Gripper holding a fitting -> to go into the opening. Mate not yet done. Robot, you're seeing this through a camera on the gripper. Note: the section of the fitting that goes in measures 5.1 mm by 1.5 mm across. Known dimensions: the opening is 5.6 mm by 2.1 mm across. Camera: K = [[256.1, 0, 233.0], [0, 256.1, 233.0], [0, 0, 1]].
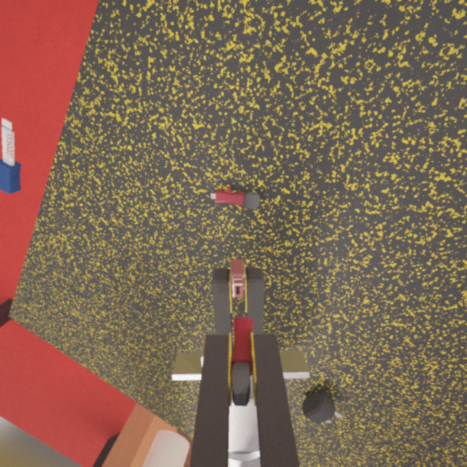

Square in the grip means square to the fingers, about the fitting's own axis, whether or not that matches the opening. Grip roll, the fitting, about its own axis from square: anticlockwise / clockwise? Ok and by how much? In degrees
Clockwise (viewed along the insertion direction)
Can't tell exactly from this view: probably between 20.0 degrees clockwise and 14.0 degrees anticlockwise. I'd look again from closer, or from another side.
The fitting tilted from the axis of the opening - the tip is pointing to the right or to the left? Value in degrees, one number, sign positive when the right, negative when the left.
3.5
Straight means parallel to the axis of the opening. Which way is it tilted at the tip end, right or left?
right
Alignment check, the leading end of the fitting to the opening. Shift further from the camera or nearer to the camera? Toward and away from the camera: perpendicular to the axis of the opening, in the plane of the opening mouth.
nearer
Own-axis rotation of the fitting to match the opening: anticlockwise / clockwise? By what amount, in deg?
Hard to tell from this view: somewhere between 6.0 degrees clockwise and 27.0 degrees anticlockwise. A closer look or another angle would help.
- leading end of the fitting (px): [243, 316]
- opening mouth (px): [237, 290]
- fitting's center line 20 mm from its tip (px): [242, 347]
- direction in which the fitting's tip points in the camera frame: [0.07, -0.45, 0.89]
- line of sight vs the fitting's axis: 45.0 degrees
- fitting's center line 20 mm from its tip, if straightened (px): [245, 347]
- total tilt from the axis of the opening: 3.6 degrees
